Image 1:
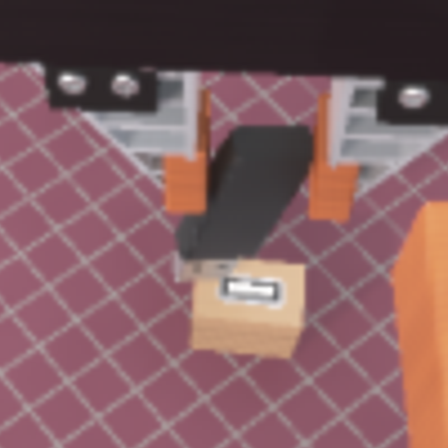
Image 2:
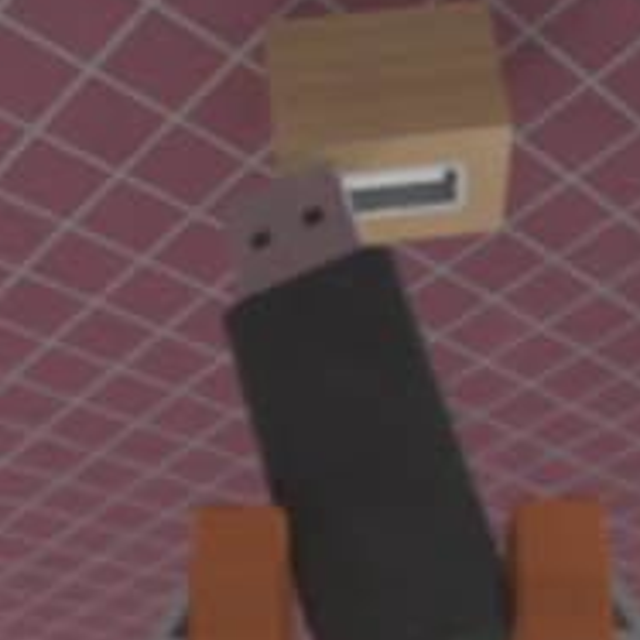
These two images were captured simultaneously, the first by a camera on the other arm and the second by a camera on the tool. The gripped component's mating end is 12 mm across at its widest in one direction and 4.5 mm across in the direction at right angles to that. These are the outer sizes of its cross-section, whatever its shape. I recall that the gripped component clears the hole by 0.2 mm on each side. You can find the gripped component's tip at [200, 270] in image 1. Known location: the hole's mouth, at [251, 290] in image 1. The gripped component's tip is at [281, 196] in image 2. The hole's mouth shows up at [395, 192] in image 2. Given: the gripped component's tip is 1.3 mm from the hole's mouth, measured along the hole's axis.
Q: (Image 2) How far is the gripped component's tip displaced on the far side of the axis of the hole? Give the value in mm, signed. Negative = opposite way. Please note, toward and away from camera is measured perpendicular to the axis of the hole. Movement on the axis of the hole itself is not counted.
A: -3.0

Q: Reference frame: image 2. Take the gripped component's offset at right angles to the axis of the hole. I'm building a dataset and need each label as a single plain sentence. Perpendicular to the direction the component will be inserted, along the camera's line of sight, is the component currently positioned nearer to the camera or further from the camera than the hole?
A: It is positioned nearer to the camera.

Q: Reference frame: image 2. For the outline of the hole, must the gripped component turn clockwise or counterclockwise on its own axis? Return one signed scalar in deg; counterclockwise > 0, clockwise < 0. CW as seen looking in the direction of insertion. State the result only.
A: -15

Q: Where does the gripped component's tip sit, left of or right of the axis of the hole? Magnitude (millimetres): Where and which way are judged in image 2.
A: left, 11.0 mm

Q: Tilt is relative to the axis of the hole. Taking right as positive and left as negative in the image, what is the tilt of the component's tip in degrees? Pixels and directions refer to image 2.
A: -9°

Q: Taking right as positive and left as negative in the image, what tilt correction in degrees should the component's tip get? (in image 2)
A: 9°

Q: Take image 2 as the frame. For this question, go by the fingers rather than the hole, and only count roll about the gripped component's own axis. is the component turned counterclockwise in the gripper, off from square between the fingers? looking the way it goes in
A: yes

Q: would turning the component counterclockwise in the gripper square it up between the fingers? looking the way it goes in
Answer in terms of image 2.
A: no
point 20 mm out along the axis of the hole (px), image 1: [265, 243]
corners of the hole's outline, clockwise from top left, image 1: [222, 277], [281, 283], [280, 303], [221, 297]
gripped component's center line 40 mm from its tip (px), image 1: [257, 171]
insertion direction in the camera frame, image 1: [-0.04, 0.43, 0.90]
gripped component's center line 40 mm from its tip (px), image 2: [395, 561]
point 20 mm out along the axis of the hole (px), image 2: [420, 364]
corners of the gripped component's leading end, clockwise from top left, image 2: [215, 207], [331, 155], [345, 184], [233, 234]
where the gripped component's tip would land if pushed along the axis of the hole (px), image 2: [279, 185]
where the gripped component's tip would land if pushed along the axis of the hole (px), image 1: [199, 273]
